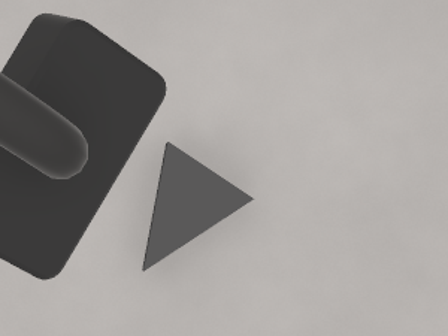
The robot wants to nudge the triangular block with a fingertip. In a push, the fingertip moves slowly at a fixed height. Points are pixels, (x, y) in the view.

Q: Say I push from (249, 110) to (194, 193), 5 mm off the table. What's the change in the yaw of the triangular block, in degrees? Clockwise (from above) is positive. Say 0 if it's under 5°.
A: 0
